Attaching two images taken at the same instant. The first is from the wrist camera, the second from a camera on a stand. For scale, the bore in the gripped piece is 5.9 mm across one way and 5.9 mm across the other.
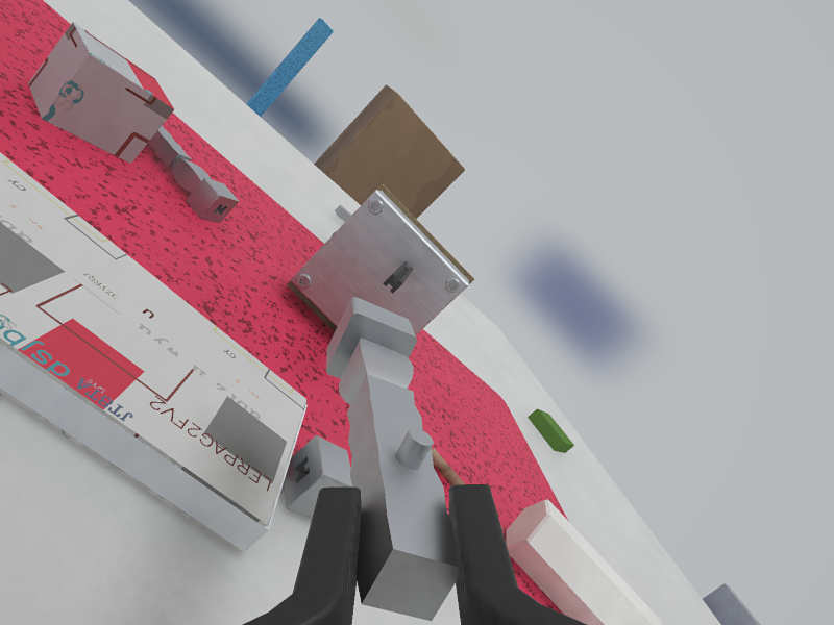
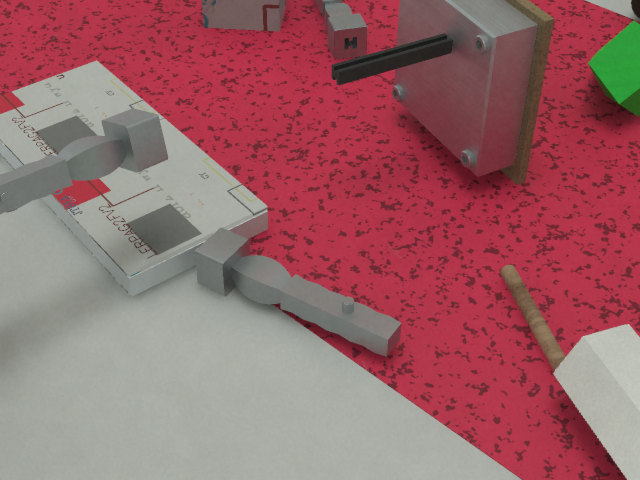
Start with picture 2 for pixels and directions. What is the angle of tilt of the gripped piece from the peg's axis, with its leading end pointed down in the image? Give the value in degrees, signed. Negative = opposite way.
-5.3

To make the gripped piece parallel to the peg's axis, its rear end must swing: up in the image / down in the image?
up

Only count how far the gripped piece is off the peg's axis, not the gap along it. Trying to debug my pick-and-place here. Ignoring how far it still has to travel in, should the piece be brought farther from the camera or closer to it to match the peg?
Farther

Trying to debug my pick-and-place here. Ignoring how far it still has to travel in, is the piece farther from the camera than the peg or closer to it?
Closer

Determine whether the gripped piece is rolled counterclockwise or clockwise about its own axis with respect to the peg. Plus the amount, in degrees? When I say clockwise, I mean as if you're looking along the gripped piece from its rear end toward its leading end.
counterclockwise, 18.8°

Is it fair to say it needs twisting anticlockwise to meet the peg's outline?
No

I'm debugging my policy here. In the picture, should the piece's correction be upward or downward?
Upward

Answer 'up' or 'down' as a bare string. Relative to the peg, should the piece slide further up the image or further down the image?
up

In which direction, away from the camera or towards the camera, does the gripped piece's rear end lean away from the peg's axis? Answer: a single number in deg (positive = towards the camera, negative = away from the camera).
14.5

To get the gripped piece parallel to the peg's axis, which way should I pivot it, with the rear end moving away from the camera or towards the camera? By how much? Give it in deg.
away, 14.5°

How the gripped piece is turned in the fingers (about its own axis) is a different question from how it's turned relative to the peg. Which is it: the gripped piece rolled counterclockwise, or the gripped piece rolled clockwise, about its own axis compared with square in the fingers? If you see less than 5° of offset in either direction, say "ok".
clockwise
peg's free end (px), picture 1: (392, 283)
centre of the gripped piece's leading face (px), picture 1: (368, 335)
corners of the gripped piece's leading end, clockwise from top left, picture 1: (352, 295), (411, 319), (383, 373), (325, 351)
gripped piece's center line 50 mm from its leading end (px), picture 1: (390, 457)
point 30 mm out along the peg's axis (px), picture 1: (381, 297)
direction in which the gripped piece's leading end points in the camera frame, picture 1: [-0.16, -0.33, 0.93]
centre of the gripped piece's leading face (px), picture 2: (150, 133)
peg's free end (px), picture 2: (335, 75)
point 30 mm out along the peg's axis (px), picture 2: (257, 97)
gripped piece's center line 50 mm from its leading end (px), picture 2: (11, 190)
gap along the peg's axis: 70 mm
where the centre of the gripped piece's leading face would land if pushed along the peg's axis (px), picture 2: (340, 79)
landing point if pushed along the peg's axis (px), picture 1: (400, 290)
